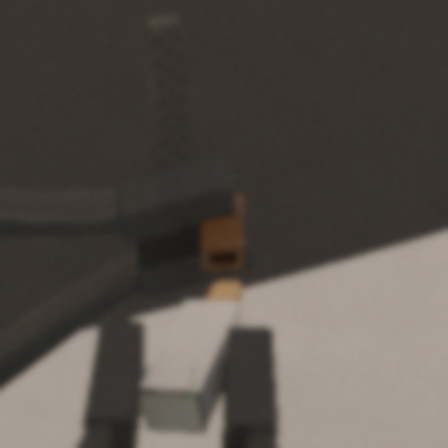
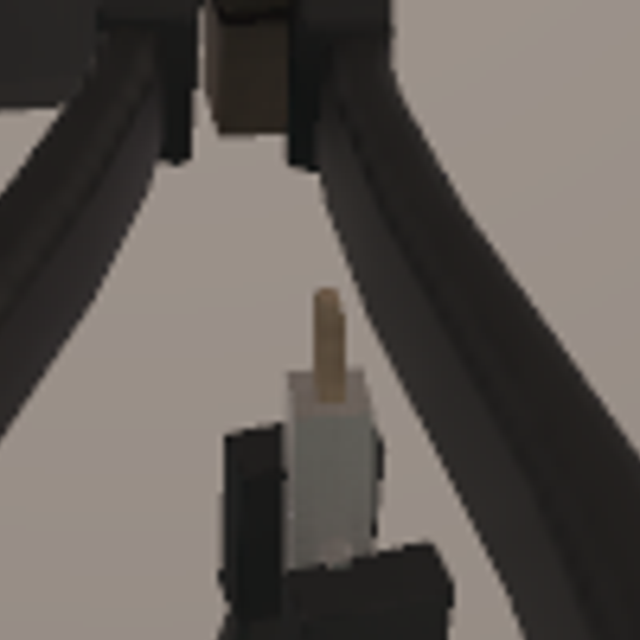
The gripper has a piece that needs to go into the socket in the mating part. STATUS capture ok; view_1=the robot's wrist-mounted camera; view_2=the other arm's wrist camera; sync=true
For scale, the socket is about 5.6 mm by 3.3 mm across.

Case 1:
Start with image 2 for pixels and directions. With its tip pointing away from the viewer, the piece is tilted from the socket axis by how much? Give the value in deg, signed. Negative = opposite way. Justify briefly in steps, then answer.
Tip at (329, 295)
30 mm back along its center line: (328, 549)
If it were straight, that would be at (315, 504)
The difference has a component of 51.5 px toward the viewer
At about 6.98 px/mm, that's 51.5 / 6.98 = 7.4 mm
Its rear end leans asin(7.4 / 30) = 14° that way, so its tip points away from the viewer
Answer: 14
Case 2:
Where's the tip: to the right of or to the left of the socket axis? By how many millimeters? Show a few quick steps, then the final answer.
Tip at (329, 295), socket at (244, 107)
Gap along the axis ≈ 25.3 mm
Pushed straight in, it lands at (342, 85)
Its miss has a component of 97.3 px to the right
Scale that way ≈ 11.33 px/mm
Offset = 97.3 / 11.33 = 8.6 mm
Answer: 8.6 mm right
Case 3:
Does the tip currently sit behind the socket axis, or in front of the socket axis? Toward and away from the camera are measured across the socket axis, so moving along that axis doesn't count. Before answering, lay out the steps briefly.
Image 2: tip at (329, 295), socket at (244, 107)
Image 1: tip at (230, 286), socket at (223, 258)
Let g be the gap along the axis, d the offset away from image 2's camera, and s the offset to the right in image 2
s ≈ 8.6 mm
In image 2 it looks 18.2 mm out along the axis: 0.8 g - 0.59 d + 0.02 s = 18.2
In image 1 it looks 1.4 mm across the axis (right is positive): 0.96 d - 0.28 s = 1.4
Solving: g = 25.5 mm, d = 4.0 mm
Answer: behind
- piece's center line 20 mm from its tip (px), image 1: (200, 350)
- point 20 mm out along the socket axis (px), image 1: (223, 313)
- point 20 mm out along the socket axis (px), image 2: (239, 277)
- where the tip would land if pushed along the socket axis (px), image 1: (229, 218)
